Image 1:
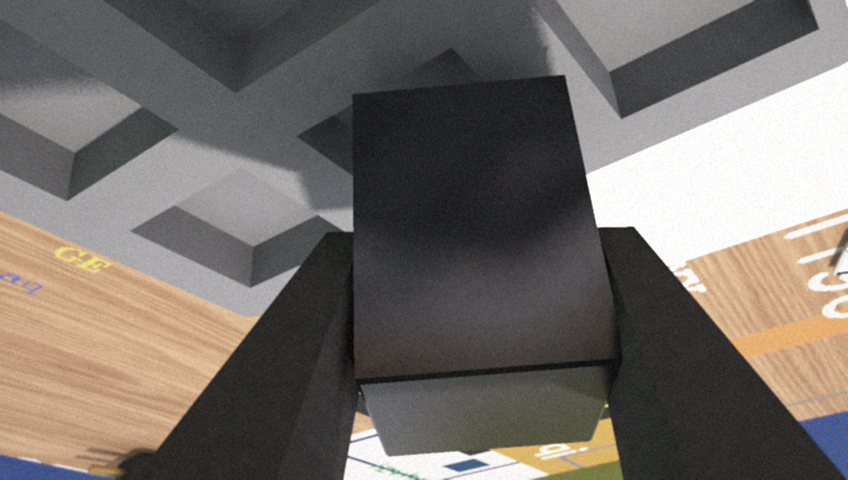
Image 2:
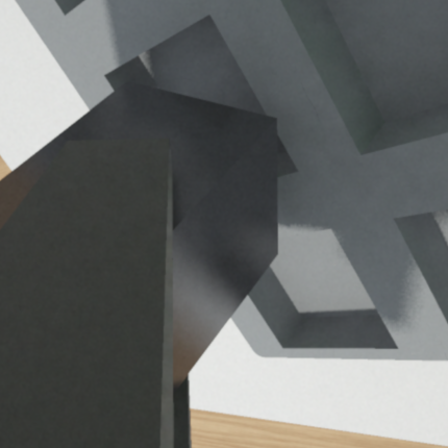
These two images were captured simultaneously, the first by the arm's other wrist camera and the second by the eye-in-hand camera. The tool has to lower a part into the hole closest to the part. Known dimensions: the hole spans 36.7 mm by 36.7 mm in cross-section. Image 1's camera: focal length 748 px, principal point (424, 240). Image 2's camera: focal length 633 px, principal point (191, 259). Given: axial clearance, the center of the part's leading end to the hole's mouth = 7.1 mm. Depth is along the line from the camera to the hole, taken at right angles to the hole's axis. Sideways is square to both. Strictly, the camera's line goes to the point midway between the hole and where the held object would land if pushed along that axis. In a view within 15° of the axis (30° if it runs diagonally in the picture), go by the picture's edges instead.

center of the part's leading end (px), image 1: (460, 148)
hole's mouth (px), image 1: (427, 143)
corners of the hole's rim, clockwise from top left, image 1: (295, 136), (451, 47), (551, 151), (408, 215)
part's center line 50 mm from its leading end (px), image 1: (487, 405)
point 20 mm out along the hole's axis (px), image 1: (433, 227)
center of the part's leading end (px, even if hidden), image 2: (206, 168)
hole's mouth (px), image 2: (196, 121)
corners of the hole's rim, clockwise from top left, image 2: (103, 75), (209, 14), (298, 171), (186, 201)
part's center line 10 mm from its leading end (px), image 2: (181, 194)
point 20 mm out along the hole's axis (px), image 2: (144, 169)
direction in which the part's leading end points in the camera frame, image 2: [0.54, -0.63, 0.56]
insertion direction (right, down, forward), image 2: [0.54, -0.63, 0.56]
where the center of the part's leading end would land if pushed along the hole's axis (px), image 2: (223, 151)
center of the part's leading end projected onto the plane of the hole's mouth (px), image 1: (457, 119)
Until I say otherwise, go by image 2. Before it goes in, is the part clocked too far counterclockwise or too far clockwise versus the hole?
clockwise
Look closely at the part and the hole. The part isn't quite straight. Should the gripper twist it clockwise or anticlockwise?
anticlockwise
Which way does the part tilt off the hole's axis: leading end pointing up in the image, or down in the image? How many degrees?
0°
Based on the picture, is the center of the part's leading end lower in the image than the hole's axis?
yes
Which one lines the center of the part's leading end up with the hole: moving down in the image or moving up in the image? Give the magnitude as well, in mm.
up, 9.1 mm
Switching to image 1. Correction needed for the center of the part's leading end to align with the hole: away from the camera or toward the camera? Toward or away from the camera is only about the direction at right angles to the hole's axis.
away
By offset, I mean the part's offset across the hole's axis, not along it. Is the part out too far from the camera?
No
